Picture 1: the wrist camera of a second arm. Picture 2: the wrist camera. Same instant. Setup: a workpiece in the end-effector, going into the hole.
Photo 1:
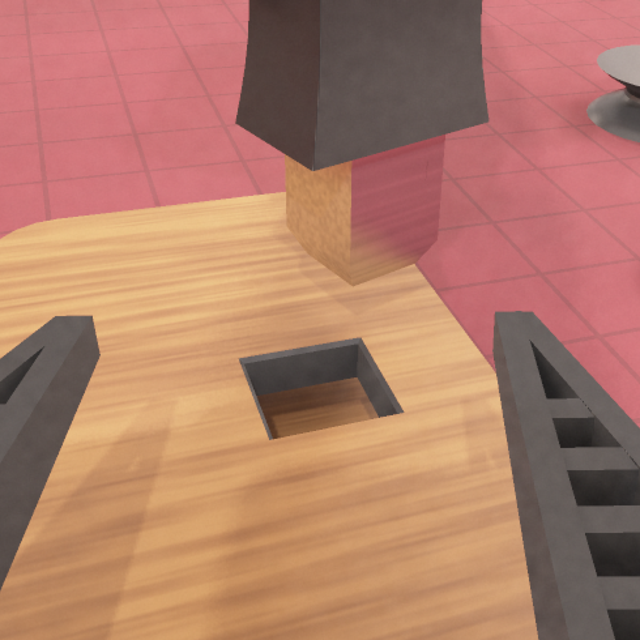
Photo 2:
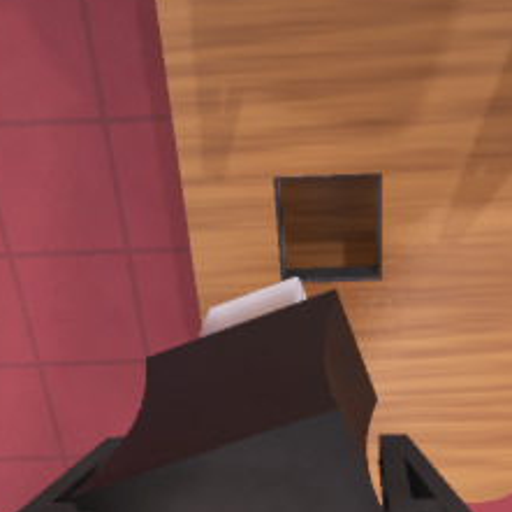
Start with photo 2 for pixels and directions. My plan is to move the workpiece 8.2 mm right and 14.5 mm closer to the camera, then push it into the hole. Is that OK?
Not yet. Twist the workpiece 18° clockwise, as seen from its tail end. Then make that move, and guide it straight in.
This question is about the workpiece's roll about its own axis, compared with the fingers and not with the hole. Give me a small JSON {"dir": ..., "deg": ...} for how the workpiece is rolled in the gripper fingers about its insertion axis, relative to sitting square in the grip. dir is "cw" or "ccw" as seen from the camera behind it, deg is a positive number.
{"dir": "ccw", "deg": 20}
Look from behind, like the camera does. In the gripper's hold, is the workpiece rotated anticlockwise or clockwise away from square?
It's rotated anticlockwise by 20 degrees.
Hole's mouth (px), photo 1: (318, 384)
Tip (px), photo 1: (361, 258)
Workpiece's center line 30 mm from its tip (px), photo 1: (365, 59)
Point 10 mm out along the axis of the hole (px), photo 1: (318, 326)
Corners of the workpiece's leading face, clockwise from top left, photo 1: (307, 253), (368, 233), (415, 263), (352, 286)
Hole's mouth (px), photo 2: (329, 230)
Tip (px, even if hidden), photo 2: (273, 325)
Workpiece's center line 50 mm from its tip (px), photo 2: (244, 491)
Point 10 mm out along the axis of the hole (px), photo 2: (330, 245)
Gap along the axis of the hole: 11.7 mm
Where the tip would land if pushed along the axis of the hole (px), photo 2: (277, 302)
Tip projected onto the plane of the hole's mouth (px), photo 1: (359, 323)
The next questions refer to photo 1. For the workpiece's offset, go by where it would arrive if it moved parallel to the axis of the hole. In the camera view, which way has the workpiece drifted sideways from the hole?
To the right
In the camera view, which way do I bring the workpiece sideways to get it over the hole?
To the left
